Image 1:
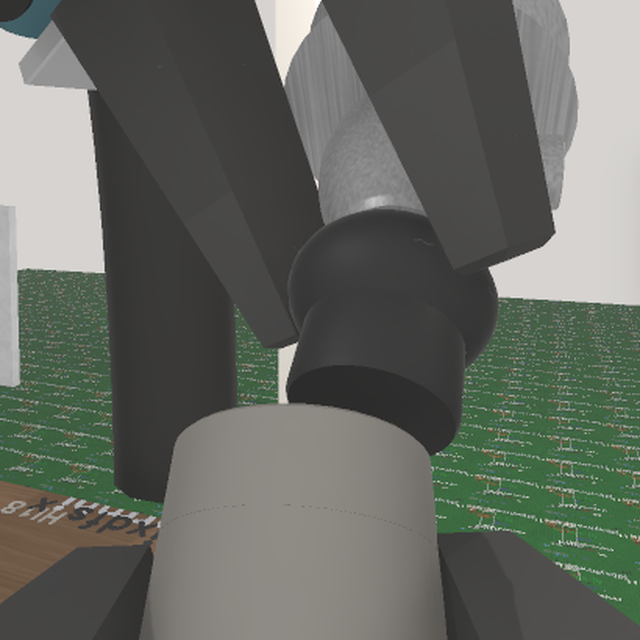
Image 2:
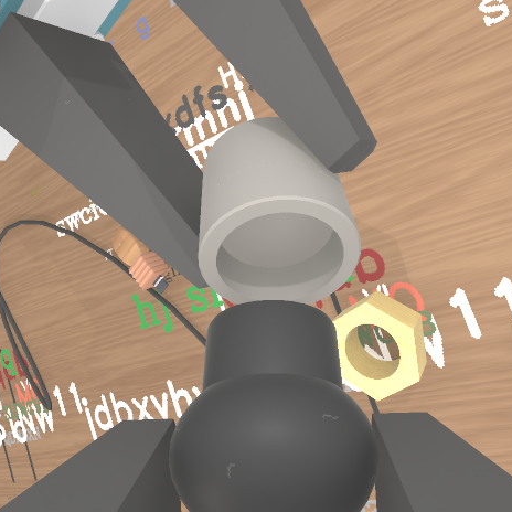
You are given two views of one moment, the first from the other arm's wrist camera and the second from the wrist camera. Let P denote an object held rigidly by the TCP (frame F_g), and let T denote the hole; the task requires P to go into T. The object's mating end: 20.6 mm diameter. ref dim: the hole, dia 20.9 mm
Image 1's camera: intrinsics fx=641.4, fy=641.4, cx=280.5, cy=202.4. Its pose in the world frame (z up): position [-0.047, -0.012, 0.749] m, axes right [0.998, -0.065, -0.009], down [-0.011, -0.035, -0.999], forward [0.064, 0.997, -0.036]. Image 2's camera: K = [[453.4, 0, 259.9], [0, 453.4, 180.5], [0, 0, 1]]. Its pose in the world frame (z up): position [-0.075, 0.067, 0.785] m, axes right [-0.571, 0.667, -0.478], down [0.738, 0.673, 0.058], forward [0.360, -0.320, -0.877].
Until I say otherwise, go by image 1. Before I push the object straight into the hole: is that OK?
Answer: Not yet. Swing the object's tail end 11° left and 5° closer to the camera, pivoting on its tip. Move the object 7 mm left and 4 mm closer to the camera. Then guide it straight in.
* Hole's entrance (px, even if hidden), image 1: [301, 459]
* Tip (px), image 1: [369, 416]
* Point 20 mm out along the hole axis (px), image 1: [308, 301]
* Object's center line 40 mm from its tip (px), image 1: [408, 194]
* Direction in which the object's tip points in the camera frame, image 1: [-0.26, 0.66, -0.71]
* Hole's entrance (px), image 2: [280, 260]
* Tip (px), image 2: [271, 328]
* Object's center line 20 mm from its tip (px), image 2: [274, 474]
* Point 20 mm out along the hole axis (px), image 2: [296, 376]
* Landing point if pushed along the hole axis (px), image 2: [267, 294]
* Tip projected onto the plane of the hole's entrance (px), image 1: [370, 477]
